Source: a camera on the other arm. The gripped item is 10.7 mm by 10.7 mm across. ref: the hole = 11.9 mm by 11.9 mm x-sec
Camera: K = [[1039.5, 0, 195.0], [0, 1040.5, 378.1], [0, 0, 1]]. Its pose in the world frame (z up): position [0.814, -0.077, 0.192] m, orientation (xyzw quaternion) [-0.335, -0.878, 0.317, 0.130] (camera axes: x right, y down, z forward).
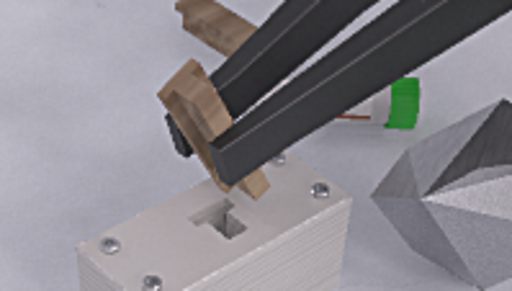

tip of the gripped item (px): (249, 182)
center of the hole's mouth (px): (222, 220)
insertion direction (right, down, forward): [-0.02, 0.64, 0.76]
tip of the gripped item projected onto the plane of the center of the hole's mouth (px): (248, 197)
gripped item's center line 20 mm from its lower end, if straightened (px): (254, 111)
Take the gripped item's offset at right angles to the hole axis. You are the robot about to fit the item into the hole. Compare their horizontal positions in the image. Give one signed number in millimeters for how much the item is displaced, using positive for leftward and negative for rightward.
-5.7 mm
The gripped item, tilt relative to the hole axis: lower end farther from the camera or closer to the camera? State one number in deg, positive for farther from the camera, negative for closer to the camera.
16.4
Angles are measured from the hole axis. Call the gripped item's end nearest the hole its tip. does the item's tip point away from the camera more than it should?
yes
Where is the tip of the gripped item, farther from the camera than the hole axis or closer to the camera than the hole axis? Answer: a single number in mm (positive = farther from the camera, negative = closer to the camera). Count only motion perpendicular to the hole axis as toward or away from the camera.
8.8
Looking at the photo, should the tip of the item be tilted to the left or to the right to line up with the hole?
To the left.
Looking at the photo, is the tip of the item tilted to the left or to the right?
To the right.
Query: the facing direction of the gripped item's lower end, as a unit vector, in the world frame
[-0.45, 0.09, -0.89]
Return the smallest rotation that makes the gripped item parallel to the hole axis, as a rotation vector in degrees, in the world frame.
[-5, -27, 0]
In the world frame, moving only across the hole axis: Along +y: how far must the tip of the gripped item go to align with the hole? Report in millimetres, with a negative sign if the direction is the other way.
2.0
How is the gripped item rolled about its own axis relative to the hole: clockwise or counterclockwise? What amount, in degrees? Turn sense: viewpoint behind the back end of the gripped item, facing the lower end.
0.4° clockwise
